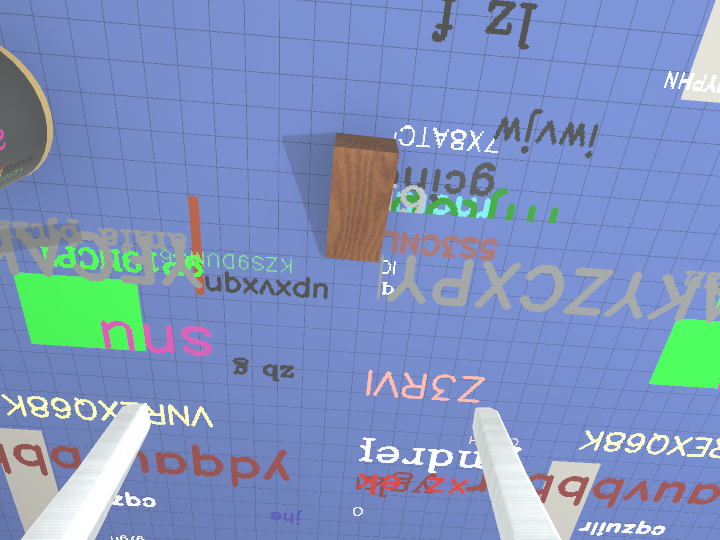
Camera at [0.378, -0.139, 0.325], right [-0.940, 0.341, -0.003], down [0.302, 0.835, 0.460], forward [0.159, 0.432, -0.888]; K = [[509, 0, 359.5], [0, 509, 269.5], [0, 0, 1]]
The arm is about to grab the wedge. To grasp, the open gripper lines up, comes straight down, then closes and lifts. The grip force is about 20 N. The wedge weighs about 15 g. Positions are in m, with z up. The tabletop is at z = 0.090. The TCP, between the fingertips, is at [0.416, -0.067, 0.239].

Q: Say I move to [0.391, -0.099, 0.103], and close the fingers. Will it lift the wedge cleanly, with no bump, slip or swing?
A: No.

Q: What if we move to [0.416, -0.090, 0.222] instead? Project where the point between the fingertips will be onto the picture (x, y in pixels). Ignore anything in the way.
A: [279, 291]

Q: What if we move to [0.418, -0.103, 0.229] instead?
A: [240, 260]
